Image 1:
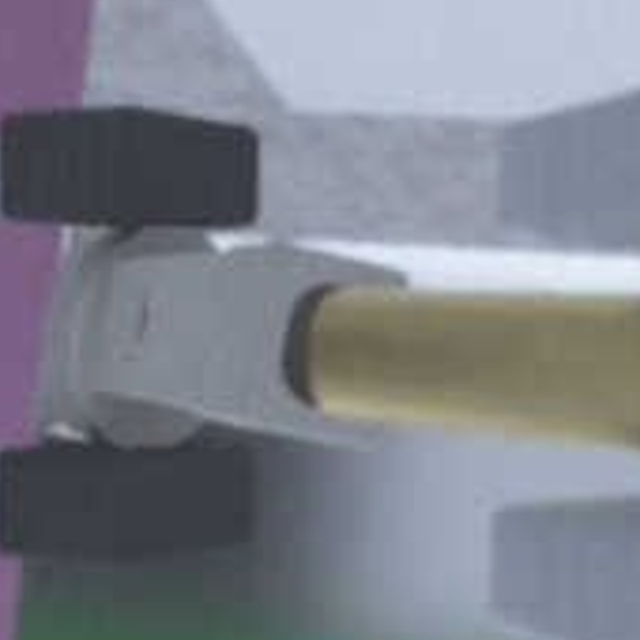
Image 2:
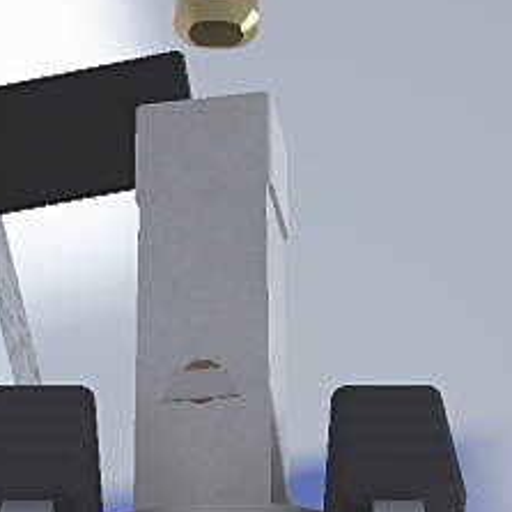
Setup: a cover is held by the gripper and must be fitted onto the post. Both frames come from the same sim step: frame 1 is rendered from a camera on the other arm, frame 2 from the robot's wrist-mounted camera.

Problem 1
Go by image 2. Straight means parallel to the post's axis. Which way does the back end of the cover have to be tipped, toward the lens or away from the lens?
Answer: Toward the lens
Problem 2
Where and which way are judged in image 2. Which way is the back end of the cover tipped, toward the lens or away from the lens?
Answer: Away from the lens
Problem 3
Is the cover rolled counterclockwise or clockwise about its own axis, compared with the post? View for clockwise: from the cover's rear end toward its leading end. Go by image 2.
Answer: Counterclockwise
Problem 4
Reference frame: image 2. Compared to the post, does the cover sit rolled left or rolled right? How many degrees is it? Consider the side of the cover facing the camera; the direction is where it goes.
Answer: Left, 11.4 degrees
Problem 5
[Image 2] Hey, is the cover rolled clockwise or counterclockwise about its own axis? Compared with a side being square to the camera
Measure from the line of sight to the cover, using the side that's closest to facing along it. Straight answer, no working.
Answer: Counterclockwise
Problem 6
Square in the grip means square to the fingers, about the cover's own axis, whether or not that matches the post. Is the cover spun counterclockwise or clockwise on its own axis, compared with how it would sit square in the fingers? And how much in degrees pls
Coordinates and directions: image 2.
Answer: Counterclockwise, 11.4 degrees
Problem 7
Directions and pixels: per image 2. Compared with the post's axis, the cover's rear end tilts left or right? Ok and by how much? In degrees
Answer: Right, 1.0 degrees
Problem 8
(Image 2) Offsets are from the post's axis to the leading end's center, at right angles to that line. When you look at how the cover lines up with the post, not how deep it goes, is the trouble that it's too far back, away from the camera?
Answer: Yes
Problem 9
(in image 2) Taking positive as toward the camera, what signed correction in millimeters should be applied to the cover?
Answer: +5 mm
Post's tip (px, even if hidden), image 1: [335, 352]
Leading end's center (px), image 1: [327, 345]
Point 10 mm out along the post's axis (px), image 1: [256, 347]
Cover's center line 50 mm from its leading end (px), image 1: [140, 335]
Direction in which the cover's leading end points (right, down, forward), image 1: [0.44, 0.00, -0.90]
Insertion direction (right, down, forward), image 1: [0.63, 0.02, -0.78]
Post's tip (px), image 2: [215, 34]
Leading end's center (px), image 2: [213, 129]
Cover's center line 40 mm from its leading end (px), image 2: [214, 493]
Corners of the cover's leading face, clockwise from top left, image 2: [134, 104], [271, 88], [287, 153], [161, 166]
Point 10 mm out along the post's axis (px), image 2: [214, 101]
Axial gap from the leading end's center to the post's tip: 8 mm
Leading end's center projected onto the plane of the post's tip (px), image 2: [214, 74]
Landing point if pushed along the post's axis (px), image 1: [395, 350]
